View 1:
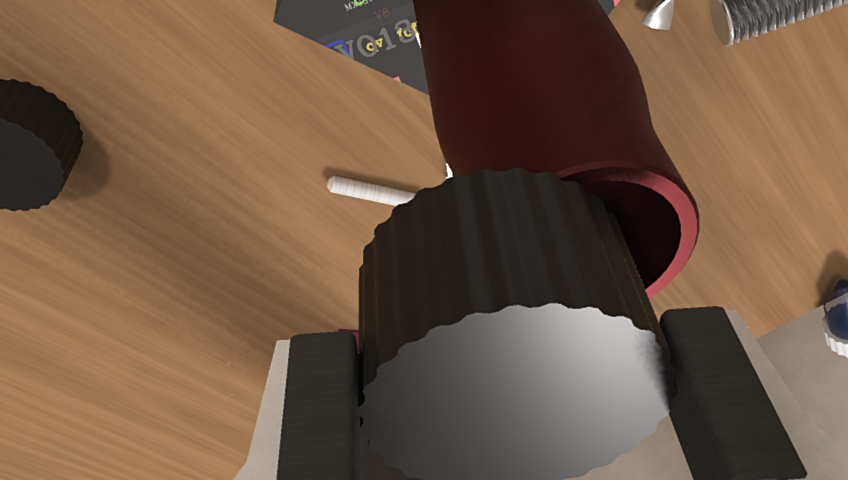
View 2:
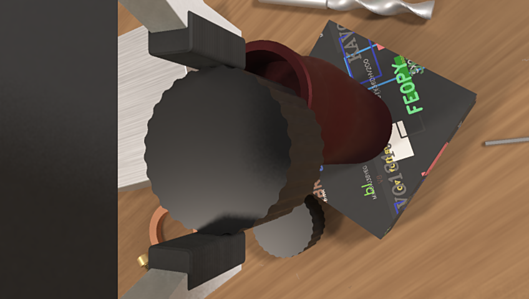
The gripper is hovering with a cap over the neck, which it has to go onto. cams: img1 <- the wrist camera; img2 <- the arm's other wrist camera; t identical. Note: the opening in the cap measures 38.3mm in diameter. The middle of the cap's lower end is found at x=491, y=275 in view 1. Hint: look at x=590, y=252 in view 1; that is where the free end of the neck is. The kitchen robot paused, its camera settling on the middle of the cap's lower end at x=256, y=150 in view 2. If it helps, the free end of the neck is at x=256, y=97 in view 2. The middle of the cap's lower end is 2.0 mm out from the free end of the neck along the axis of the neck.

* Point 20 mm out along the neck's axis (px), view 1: x=626, y=345
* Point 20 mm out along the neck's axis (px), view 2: x=224, y=87
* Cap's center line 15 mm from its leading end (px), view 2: x=233, y=150
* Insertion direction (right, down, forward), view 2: [0.42, 0.02, 0.91]
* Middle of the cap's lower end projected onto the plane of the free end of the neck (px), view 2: x=259, y=150
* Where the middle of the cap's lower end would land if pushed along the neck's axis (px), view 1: x=489, y=266
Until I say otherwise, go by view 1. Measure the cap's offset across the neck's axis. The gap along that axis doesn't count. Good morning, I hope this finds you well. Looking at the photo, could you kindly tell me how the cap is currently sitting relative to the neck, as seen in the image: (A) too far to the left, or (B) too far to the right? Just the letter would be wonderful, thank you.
A
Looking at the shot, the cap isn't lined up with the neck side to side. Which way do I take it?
Right
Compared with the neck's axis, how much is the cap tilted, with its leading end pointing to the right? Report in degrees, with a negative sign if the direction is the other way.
+1
